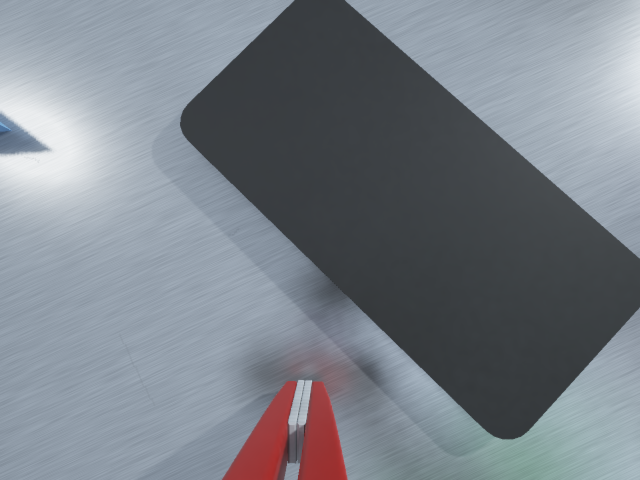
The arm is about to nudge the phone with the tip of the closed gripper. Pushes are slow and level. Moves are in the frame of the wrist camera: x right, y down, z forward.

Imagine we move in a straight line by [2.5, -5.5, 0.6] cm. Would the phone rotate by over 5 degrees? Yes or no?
No

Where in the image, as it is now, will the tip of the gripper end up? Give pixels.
[376, 234]
